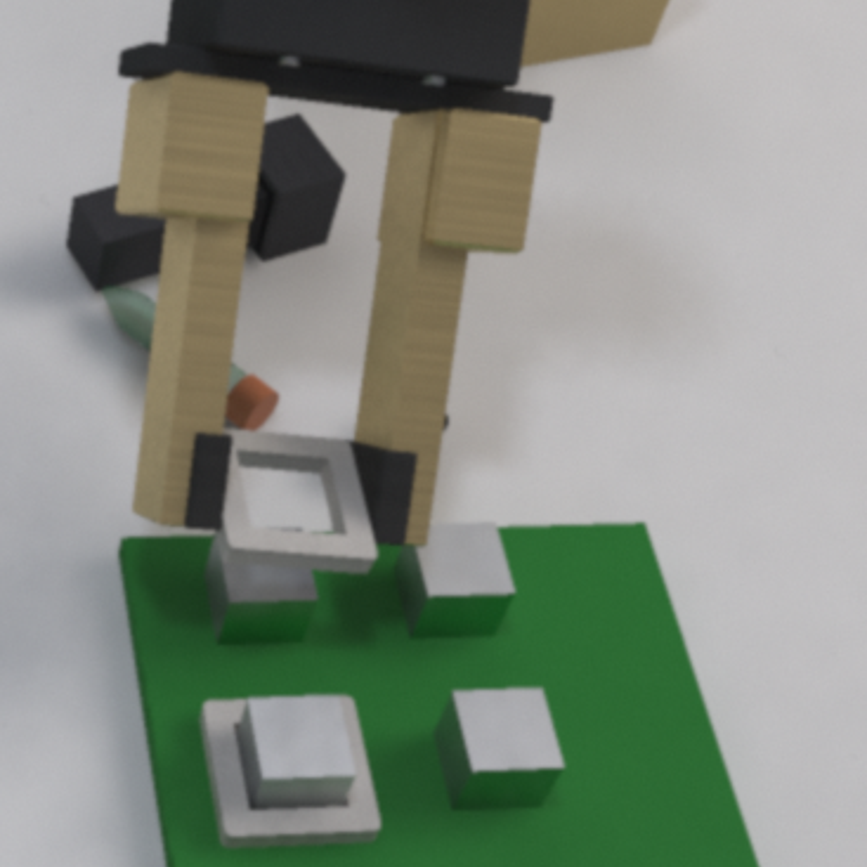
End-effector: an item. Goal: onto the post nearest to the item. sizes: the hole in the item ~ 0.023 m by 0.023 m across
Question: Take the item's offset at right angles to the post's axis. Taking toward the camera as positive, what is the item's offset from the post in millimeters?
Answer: -4.3 mm
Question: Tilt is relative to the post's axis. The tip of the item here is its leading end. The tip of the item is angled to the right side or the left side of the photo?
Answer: It is angled to the left side.
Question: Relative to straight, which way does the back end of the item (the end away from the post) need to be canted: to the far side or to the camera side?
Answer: Camera side
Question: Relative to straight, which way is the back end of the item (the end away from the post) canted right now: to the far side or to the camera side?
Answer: Far side
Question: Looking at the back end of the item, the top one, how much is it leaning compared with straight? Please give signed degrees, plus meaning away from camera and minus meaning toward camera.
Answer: +5°
